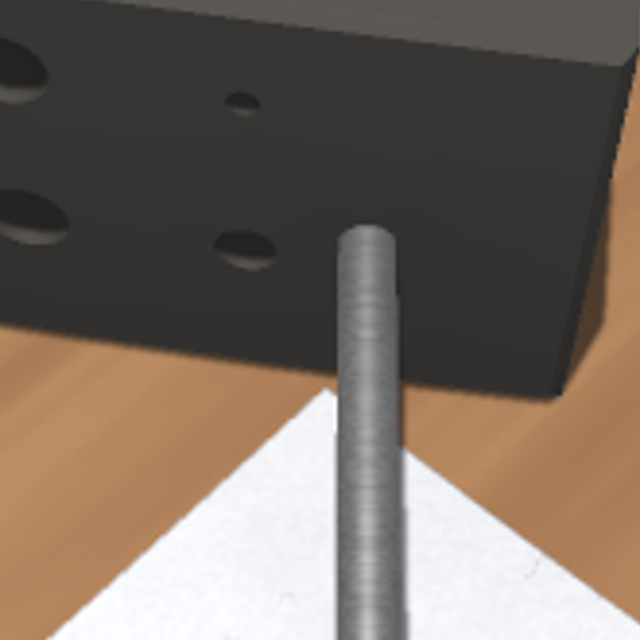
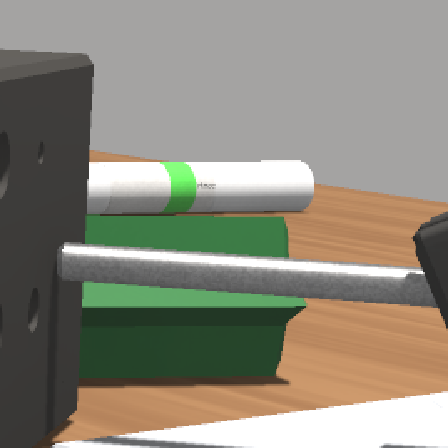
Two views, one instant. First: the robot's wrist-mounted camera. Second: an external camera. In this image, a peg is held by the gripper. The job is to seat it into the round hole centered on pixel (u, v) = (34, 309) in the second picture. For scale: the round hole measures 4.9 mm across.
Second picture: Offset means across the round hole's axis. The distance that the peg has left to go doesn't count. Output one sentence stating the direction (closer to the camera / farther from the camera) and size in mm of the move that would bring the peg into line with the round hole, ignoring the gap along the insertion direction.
Move it 8.3 mm closer to the camera.
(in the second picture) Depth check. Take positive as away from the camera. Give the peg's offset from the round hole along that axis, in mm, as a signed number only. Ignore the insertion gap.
+8.3
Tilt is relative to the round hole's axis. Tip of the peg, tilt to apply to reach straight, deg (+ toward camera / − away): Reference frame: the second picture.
-7.2°
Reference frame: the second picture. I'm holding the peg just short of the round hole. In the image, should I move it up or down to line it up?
down
